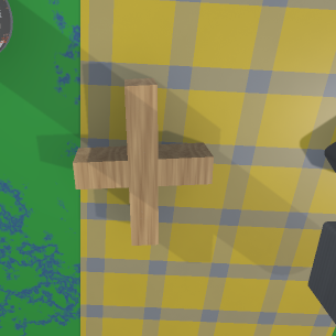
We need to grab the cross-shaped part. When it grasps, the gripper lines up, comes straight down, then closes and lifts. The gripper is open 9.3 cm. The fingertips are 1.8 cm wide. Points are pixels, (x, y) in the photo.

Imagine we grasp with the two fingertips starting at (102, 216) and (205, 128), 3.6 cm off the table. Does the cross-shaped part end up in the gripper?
No
